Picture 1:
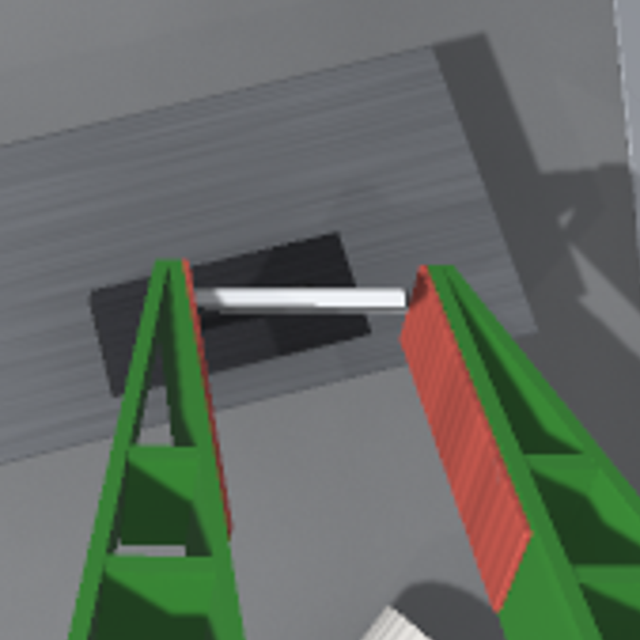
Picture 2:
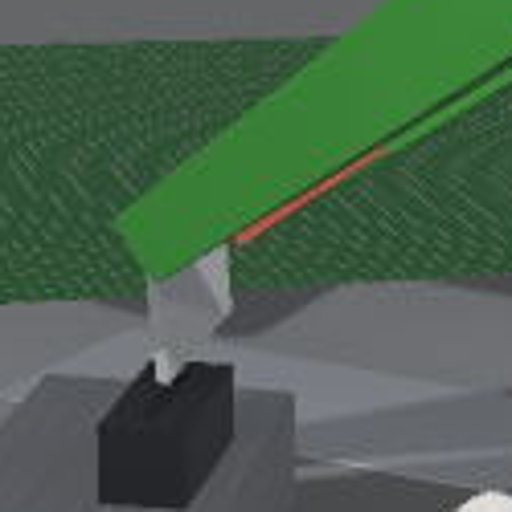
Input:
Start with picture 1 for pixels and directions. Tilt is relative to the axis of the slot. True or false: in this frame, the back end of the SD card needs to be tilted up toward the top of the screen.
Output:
True

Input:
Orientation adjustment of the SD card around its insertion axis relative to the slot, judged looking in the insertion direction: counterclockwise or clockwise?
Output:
counterclockwise

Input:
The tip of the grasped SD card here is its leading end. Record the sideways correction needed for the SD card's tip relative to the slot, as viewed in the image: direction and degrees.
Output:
Left, 17°

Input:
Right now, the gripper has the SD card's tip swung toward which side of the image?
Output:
Right

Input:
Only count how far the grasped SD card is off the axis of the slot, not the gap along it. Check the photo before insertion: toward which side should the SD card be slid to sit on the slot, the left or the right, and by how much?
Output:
The left, 11.1 mm
